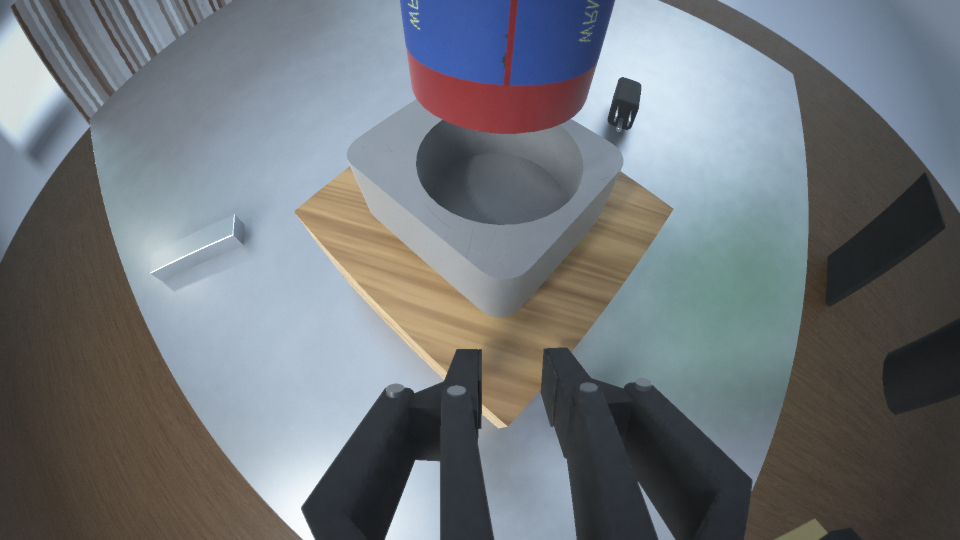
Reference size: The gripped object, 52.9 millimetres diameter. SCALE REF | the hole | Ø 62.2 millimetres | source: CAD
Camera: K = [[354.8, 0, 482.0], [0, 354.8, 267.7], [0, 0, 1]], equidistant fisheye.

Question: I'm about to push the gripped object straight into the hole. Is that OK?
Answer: Yes. It's lined up and straight, so guide it straight in.
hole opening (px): (500, 155)
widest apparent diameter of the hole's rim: 167 px
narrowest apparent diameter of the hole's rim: 119 px
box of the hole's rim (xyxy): [416, 104, 583, 224]
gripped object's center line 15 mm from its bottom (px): (502, 38)
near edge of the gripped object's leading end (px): (497, 133)
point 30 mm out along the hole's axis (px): (503, 88)
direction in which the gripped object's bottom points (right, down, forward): [-0.02, 0.42, 0.91]
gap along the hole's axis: 32.8 mm
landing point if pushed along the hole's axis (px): (497, 154)
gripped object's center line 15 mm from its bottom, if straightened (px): (501, 37)
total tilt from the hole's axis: 2 degrees
